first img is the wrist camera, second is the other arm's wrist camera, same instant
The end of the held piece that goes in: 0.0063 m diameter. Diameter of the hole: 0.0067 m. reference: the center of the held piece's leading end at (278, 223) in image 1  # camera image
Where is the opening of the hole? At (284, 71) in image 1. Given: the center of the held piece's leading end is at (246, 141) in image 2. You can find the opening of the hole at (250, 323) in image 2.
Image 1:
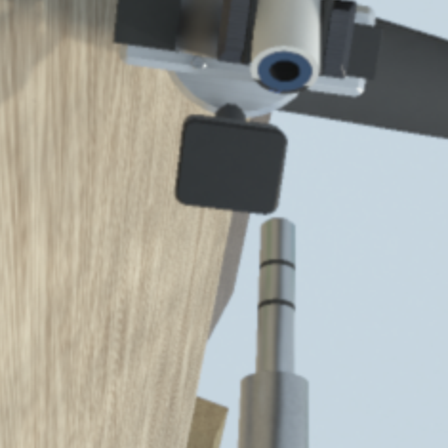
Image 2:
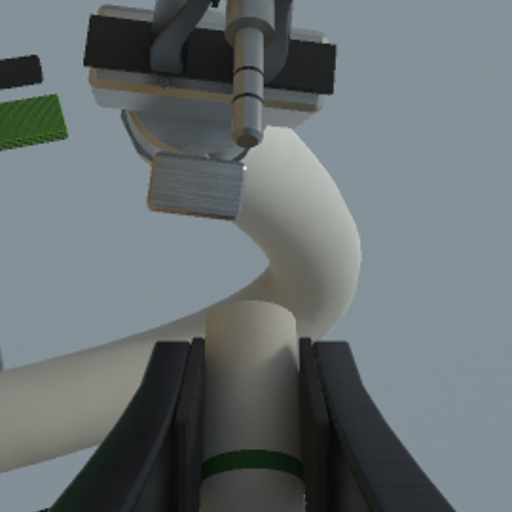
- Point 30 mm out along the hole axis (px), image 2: (249, 174)
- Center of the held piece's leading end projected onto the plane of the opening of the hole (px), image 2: (248, 331)
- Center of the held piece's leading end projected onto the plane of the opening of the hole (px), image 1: (285, 62)
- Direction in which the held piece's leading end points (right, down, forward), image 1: [0.02, -0.85, 0.52]

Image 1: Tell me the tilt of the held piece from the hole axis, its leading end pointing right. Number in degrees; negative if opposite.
-1.0

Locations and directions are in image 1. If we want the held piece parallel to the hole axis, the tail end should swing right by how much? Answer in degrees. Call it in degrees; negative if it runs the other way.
-1.0
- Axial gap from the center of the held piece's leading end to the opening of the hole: 40 mm
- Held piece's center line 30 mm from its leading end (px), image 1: (274, 383)
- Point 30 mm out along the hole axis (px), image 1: (279, 186)

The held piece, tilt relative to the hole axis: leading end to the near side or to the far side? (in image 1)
Near side

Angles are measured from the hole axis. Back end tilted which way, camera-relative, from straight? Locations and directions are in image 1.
Away from the camera.

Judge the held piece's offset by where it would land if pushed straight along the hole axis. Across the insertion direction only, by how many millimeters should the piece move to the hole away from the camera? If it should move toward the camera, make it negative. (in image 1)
+3 mm
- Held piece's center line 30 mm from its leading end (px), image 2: (249, 34)
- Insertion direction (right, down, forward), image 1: [0.04, -0.83, 0.56]
